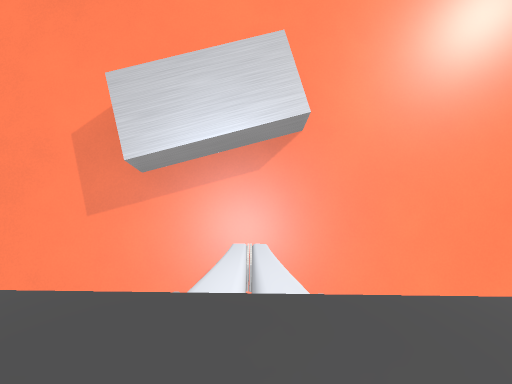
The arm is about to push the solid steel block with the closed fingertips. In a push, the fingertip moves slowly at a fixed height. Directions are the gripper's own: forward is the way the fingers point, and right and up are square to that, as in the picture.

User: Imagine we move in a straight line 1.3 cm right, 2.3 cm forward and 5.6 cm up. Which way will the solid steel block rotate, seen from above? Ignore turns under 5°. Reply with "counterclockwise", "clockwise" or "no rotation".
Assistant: counterclockwise

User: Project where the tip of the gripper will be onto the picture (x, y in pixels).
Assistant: (282, 111)
